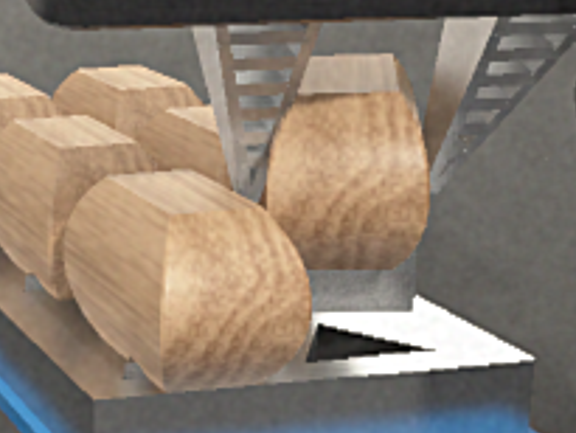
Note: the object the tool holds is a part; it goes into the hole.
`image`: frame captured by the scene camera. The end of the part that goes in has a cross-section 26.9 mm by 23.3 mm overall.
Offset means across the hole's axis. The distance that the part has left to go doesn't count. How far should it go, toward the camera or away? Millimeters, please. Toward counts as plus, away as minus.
+5 mm

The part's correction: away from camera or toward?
Toward the camera.

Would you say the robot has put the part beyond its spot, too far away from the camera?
Yes

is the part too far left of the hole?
yes

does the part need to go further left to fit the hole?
no

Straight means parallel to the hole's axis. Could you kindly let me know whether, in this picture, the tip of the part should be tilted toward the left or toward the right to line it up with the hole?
The tip should be tilted toward the left.

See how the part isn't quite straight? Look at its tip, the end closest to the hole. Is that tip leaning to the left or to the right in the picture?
Right

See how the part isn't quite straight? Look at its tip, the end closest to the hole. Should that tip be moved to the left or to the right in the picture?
Left

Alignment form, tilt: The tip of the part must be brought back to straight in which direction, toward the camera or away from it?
The tip must be brought back 2.5° toward the camera.

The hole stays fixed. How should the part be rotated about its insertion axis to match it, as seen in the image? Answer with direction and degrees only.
counterclockwise 25.1 degrees
